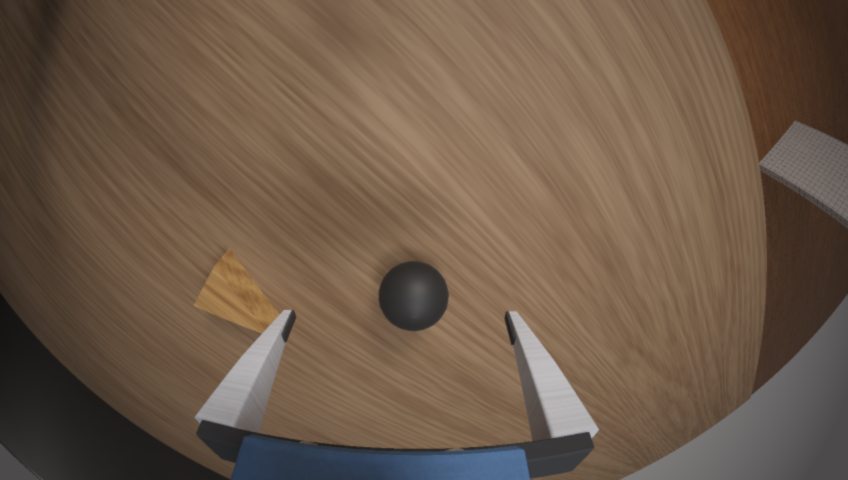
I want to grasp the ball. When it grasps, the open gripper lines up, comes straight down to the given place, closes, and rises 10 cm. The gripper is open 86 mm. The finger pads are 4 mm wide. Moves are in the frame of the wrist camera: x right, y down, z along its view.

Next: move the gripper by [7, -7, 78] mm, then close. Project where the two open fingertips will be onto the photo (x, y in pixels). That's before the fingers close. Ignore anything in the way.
[350, 276] and [485, 276]

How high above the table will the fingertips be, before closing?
28 mm

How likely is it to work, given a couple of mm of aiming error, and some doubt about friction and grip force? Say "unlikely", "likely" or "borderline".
unlikely
